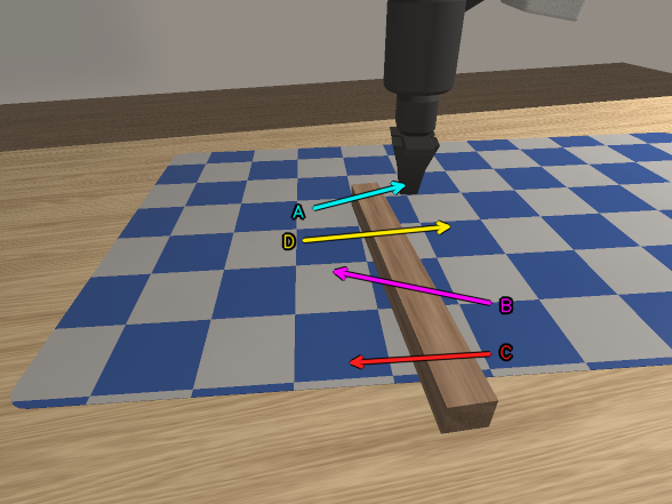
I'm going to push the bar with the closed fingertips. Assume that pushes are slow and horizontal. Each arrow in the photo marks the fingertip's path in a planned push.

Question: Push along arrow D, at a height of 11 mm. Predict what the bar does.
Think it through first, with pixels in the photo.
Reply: The push goes from (304, 240) to (447, 226).
In the photo, it goes mostly right.
The center of mass is at (398, 267).
The push's line passes above the center of mass.
Pushing right, above the center of mass, turns it clockwise.
Answer: It slides, and turns clockwise by about 35° (seen from above).
